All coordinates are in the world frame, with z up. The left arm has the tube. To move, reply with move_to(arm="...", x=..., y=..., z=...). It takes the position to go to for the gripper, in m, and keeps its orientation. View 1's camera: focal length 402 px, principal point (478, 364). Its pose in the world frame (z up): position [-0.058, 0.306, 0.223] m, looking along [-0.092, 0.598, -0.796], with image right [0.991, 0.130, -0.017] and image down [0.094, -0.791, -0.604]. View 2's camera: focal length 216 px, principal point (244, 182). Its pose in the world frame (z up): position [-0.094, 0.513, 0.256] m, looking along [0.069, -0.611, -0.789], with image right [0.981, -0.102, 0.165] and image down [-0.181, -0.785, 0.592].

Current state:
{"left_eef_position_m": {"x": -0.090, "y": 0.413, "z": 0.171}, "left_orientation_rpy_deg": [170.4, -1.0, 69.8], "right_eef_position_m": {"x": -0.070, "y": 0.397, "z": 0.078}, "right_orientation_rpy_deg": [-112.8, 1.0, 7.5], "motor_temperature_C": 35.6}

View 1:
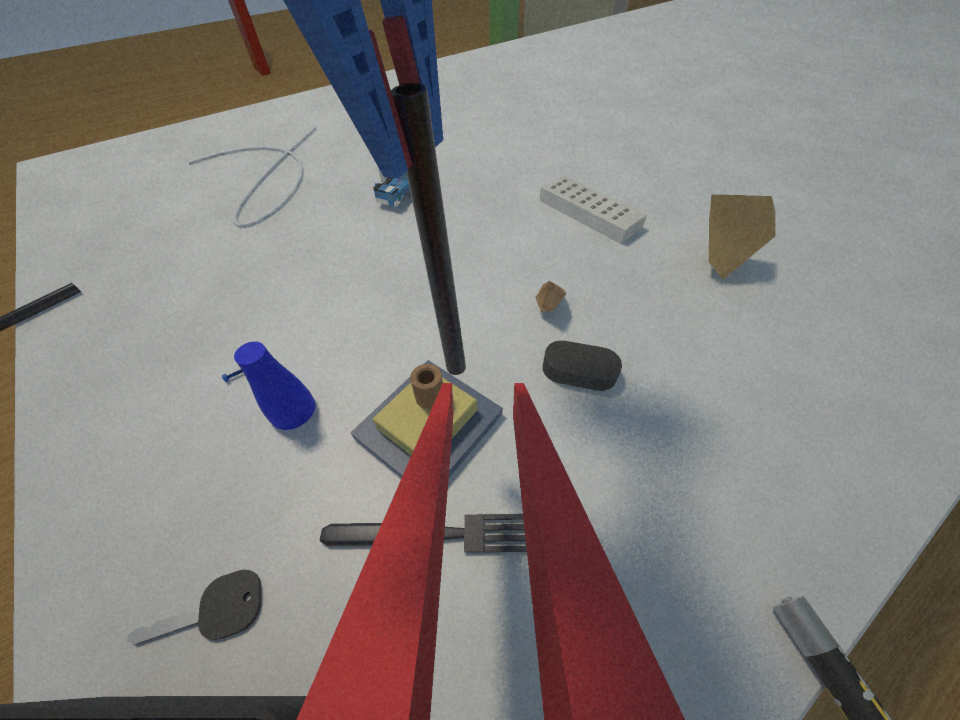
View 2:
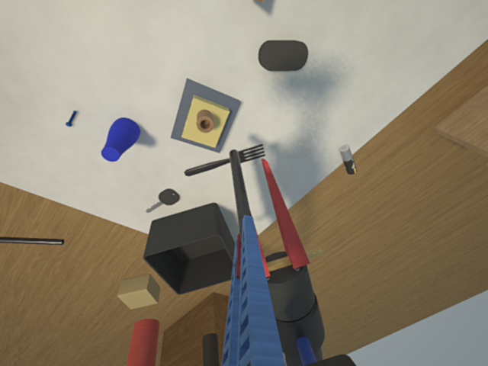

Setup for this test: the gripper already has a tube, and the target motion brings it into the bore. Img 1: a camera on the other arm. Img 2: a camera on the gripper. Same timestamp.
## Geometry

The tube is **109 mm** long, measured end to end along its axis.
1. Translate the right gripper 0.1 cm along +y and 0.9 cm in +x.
move_to(arm="right", x=-0.061, y=0.398, z=0.078)

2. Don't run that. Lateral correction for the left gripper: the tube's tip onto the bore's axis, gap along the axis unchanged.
move_to(arm="left", x=-0.112, y=0.431, z=0.171)
